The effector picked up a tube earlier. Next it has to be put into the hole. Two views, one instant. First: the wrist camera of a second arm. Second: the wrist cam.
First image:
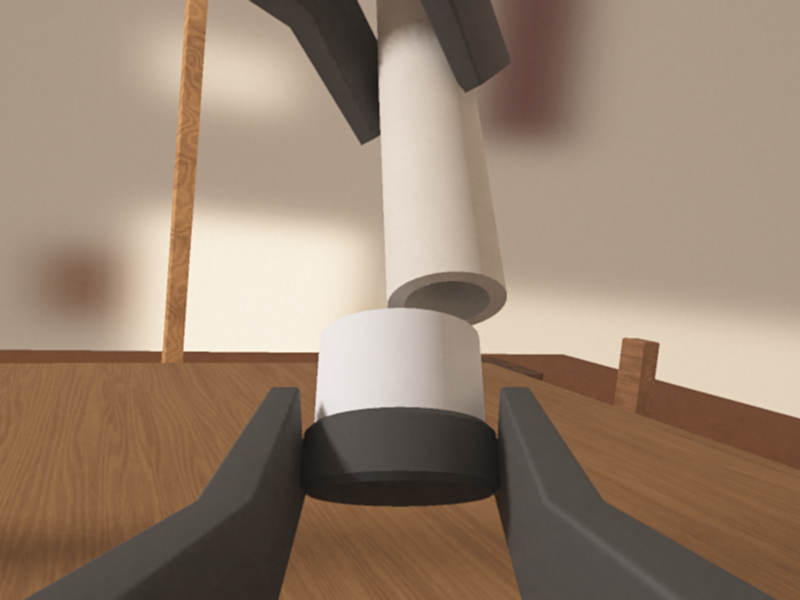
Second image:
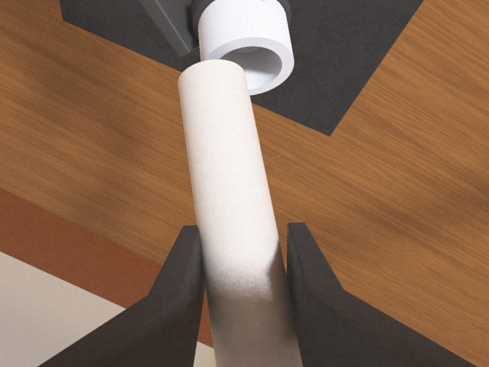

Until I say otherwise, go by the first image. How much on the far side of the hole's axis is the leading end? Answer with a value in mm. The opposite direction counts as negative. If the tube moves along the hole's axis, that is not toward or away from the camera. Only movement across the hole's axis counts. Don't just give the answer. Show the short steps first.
The first image: leading end at x=446, y=303, hole at x=400, y=342
The second image: leading end at x=212, y=81, hole at x=248, y=70
Let g be the gap along the axis, d the offset away from the first image's camera, and s the offset to the right in the first image
s ≈ 7.6 mm
In the first image it looks 6.0 mm out along the axis: 0.93 g - 0.38 d + 0.02 s = 6.0
In the second image it looks 1.7 mm out along the axis: 0.81 g + 0.5 d + 0.31 s = 1.7
Solving: g = 3.5 mm, d = -6.9 mm
Answer: -6.9
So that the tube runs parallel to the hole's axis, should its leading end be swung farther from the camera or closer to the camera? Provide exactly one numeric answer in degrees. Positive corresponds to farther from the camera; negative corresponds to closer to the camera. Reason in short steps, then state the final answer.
Leading end at x=446, y=303
50 mm back along its center line: x=425, y=84
If it were straight, that would be at x=437, y=73
The difference has a component of 10.4 px farther from the camera
At about 4.03 px/mm, that's 10.4 / 4.03 = 2.6 mm
Its tail end leans asin(2.6 / 50) = 3° that way, so its leading end points closer to the camera
Answer: 3
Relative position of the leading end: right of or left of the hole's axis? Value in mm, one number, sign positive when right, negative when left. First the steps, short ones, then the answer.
Leading end at x=446, y=303, hole at x=400, y=342
Gap along the axis ≈ 3.5 mm
Pushed straight in, it lands at x=447, y=324
Its miss has a component of 48.1 px right
Scale that way ≈ 6.31 px/mm
Offset = 48.1 / 6.31 = 7.6 mm
Answer: 7.6
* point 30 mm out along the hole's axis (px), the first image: x=400, y=194
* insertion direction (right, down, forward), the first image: [0.00, 0.89, -0.45]
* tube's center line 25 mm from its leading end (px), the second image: x=226, y=166
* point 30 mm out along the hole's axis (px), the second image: x=260, y=169
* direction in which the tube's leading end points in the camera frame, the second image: [-0.17, -0.94, 0.29]
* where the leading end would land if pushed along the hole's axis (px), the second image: x=211, y=71
